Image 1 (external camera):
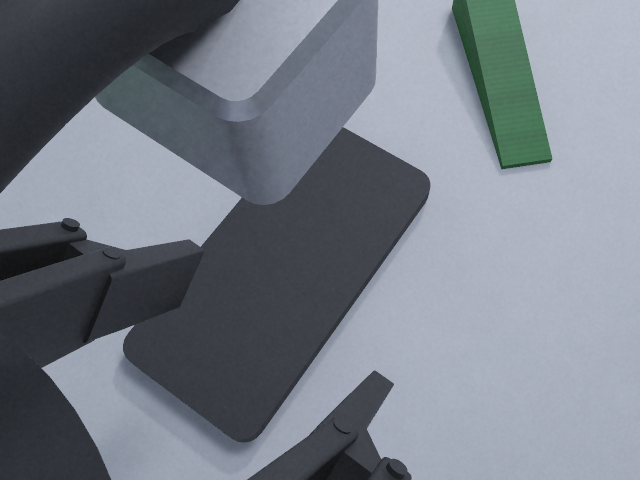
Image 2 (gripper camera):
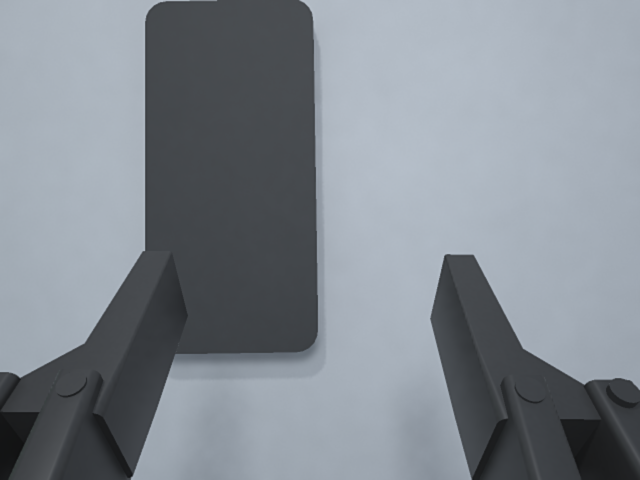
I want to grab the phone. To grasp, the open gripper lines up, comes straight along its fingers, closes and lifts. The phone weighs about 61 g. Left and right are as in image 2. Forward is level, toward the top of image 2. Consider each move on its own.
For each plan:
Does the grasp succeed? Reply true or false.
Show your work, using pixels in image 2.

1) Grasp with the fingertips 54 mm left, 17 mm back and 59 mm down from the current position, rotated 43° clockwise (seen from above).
Open fingertips: (110, 265) and (230, 380)
Their height above the table: 11 mm
Way in: clear.
The fingers overlap it by 5 mm from their tips.
They meet a corner or a slope.
That's too steep for friction to hold.
Answer: false

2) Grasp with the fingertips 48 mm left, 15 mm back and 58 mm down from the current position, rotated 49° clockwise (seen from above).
Open fingertips: (132, 253) and (238, 383)
Their height above the table: 12 mm
Way in: clear.
The fingers overlap it by 4 mm from their tips.
They meet a corner or a slope.
That's too steep for friction to hold.
Answer: false
